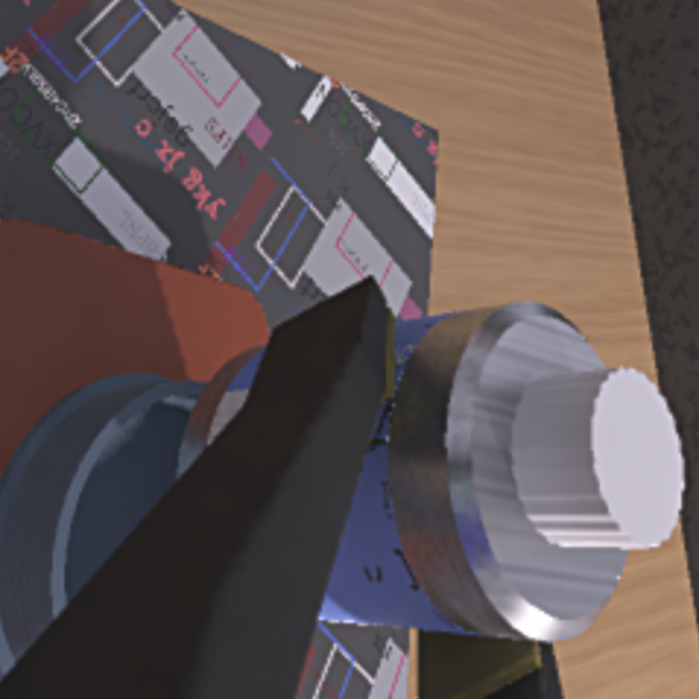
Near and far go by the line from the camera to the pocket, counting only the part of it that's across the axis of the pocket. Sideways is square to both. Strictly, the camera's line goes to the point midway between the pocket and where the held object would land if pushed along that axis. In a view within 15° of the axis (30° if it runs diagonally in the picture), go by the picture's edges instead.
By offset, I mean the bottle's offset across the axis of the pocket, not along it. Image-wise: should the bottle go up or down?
Down
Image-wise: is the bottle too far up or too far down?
Too far up
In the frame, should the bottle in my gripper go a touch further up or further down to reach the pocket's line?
down
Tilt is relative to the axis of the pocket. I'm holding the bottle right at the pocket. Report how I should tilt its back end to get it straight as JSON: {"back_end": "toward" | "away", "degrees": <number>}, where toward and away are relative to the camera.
{"back_end": "away", "degrees": 2}
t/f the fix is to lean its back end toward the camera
false
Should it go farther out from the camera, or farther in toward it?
Farther in toward the camera, 10 mm.
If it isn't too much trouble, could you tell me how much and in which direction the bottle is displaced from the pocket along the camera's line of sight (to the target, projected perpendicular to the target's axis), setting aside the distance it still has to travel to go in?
10 mm away from the camera
